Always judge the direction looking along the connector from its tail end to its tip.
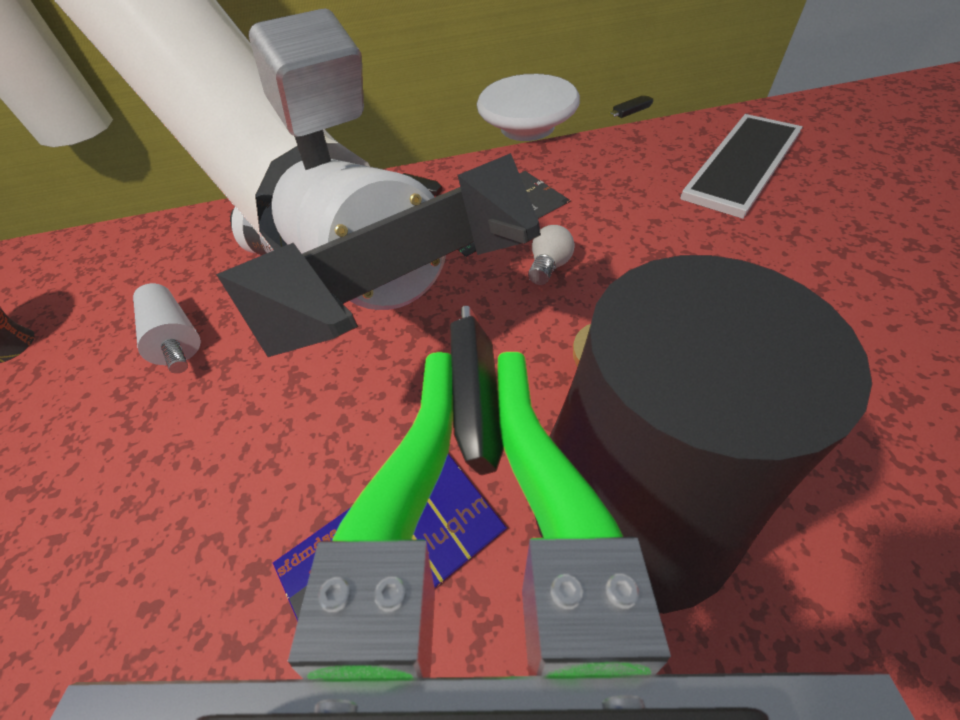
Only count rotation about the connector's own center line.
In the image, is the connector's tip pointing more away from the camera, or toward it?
away
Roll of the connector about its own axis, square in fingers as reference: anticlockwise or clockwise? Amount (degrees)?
25.2° anticlockwise
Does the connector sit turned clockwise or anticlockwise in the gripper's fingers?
anticlockwise
